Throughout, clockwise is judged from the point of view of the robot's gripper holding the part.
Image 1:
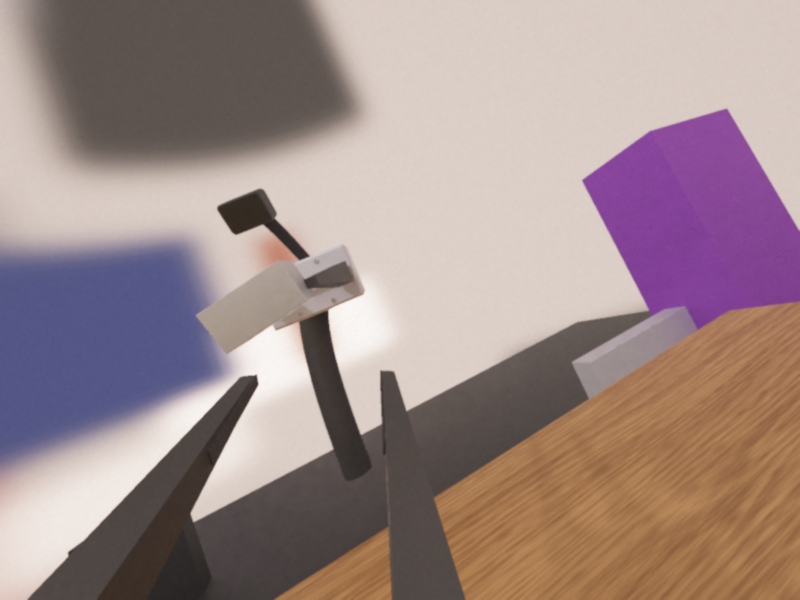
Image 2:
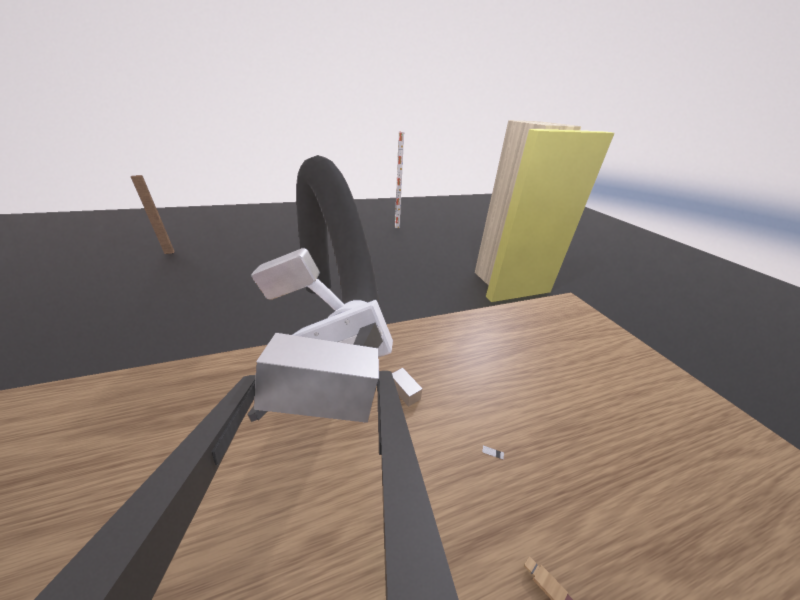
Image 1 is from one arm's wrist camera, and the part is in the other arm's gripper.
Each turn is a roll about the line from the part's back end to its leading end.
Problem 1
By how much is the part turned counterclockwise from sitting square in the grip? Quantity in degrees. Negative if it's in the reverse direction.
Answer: -11.5
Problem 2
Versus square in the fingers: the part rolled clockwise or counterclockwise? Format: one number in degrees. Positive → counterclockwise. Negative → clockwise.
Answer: -11.5
